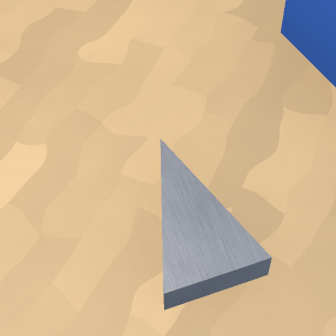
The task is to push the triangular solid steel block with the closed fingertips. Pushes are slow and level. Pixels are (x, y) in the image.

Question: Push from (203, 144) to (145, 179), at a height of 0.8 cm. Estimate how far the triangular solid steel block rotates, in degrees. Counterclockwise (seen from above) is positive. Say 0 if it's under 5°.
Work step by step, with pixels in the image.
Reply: In the image, it goes mostly left.
The center of mass is at (196, 234).
The push's line passes above the center of mass.
Pushing left, above the center of mass, turns it counterclockwise.
Answer: 28
